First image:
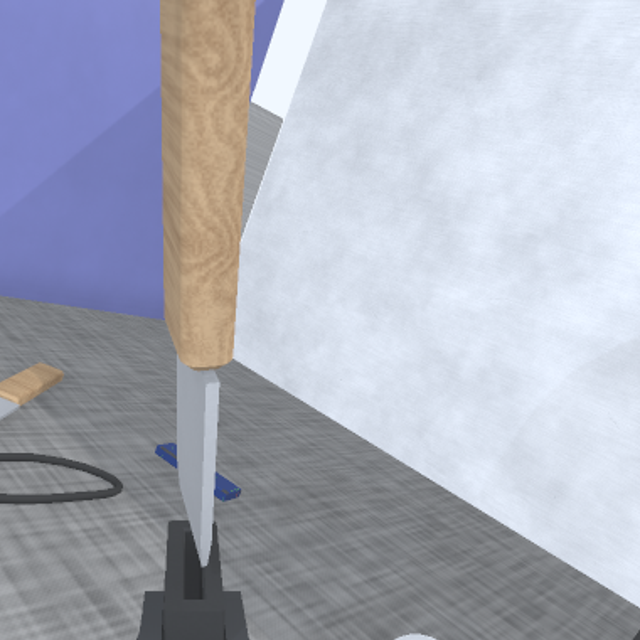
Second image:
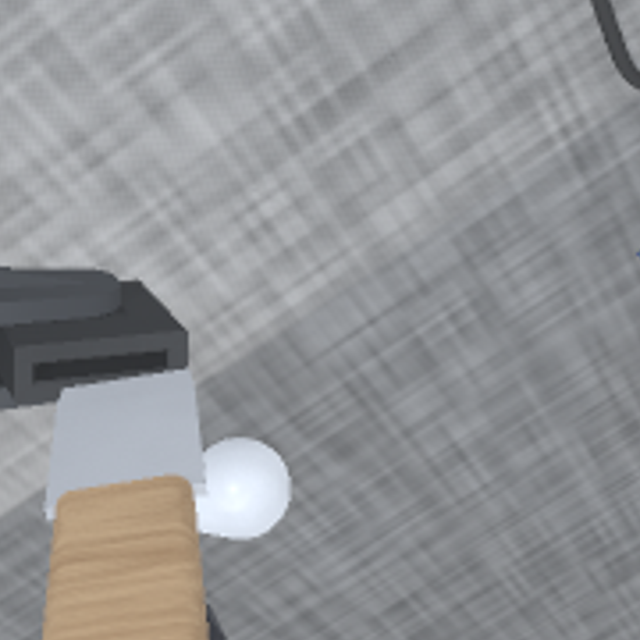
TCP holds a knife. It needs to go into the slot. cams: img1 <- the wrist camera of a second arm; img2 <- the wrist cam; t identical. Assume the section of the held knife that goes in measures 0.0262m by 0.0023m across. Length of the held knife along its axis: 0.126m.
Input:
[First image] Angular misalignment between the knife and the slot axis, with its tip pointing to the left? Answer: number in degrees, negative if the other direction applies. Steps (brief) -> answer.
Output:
Tip at [192, 523]
50 mm back along its center line: [196, 329]
If it were straight, that would be at [193, 304]
The difference has a component of 3.3 px to the right
At about 5.22 px/mm, that's 3.3 / 5.22 = 0.6 mm
Its back end leans asin(0.6 / 50) = 1° that way, so its tip points to the left
So: 1

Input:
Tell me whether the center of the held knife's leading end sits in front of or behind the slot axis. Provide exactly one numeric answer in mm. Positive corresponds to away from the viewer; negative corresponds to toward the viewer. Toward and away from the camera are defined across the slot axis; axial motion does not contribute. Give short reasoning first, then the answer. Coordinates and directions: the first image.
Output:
The first image: tip at [192, 523], slot at [193, 560]
The second image: tip at [126, 381], slot at [102, 367]
Let g be the gap along the axis, d the offset away from the first image's camera, and s the offset to the right in the first image
s ≈ -0.2 mm
In the first image it looks 8.2 mm out along the axis: 0.84 g + 0.54 d = 8.2
In the second image it looks 2.1 mm across the axis (right is positive): 0.83 d - 0.56 s = 2.1
Solving: g = 8.2 mm, d = 2.4 mm
So: 2.4

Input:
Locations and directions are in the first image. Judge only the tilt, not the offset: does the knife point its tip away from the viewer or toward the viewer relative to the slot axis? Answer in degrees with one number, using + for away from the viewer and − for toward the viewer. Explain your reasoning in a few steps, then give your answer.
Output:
If it were straight, the knife would be seen about 60° from end-on
It's seen about 43° from end-on
Its back end leans 60 - 43 = 17° toward the viewer, so its tip points away from the viewer
So: 17

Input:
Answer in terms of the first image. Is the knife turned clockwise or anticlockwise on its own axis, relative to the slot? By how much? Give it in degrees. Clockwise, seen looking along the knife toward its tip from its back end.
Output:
11° anticlockwise
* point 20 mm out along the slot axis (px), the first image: [193, 480]
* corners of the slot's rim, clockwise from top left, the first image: [184, 529], [200, 529], [203, 597], [184, 597]
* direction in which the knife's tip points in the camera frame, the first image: [-0.01, 0.81, 0.58]
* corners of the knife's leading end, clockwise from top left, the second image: [62, 388], [189, 368], [190, 373], [63, 394]
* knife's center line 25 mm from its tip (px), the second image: [126, 439]
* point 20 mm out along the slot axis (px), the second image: [132, 408]
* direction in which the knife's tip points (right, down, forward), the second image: [-0.04, -0.37, 0.93]
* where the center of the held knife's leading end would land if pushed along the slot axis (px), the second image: [114, 365]
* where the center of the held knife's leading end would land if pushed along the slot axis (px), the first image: [192, 554]

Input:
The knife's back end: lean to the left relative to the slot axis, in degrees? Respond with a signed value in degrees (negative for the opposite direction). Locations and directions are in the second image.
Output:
17
